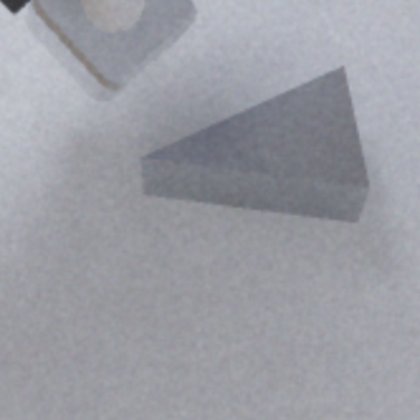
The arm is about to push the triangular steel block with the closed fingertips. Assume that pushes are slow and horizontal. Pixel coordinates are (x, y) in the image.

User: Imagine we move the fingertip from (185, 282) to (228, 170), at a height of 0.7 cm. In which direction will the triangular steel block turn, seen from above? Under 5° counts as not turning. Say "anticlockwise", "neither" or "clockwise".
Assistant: clockwise
